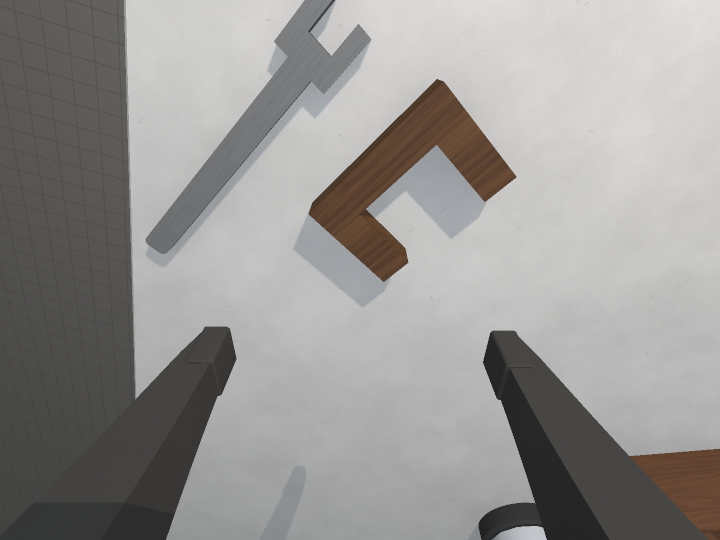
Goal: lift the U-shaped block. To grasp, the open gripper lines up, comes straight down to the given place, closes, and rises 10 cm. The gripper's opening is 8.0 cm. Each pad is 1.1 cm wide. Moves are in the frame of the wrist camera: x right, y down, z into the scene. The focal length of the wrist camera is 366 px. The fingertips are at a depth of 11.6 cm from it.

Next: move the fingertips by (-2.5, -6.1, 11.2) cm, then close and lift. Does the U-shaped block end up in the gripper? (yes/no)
yes

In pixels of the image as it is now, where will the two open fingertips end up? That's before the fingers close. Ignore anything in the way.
(256, 208) and (384, 210)

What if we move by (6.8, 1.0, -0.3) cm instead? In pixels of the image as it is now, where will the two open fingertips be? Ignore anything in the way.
(451, 377) and (711, 380)

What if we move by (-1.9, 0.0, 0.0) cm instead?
(174, 343) and (426, 347)

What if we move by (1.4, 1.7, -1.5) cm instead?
(266, 417) and (555, 421)

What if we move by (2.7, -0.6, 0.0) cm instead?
(317, 324) and (569, 328)
